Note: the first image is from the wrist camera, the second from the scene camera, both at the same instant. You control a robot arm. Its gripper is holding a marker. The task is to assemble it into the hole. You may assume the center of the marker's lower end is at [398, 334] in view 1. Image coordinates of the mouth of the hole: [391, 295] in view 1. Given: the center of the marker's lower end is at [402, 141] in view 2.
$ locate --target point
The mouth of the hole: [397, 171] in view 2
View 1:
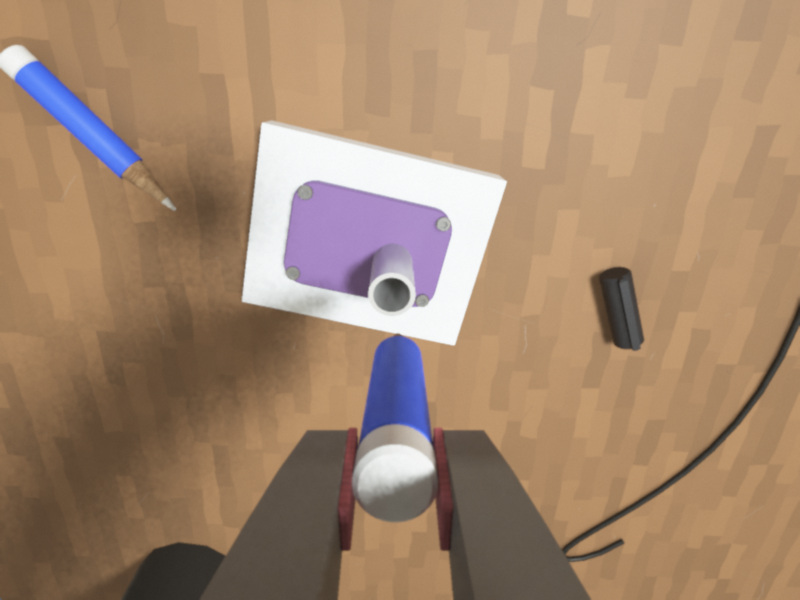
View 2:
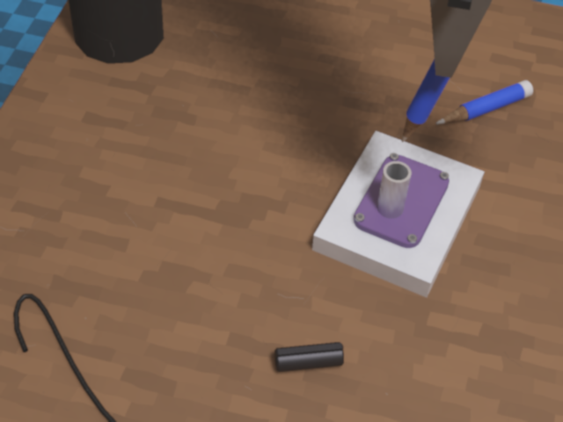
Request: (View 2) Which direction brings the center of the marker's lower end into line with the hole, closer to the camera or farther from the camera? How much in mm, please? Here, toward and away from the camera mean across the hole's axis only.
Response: 2.5 mm farther
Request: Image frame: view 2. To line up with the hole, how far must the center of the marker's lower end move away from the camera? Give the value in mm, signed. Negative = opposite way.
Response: +2.5
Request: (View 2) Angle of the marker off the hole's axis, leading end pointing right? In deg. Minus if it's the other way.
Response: -12.2
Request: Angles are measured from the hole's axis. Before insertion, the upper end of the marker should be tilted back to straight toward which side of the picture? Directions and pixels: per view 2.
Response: Left
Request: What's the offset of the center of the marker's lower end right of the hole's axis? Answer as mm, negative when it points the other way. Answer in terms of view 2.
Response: -0.5
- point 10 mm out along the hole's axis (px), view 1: [391, 305]
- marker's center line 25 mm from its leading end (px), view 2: [415, 116]
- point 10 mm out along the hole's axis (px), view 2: [399, 162]
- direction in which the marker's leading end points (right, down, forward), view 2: [-0.24, 0.57, 0.78]
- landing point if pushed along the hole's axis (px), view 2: [396, 174]
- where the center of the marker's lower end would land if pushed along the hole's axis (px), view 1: [398, 296]
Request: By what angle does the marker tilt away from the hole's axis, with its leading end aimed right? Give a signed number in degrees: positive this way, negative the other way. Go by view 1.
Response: +0.7
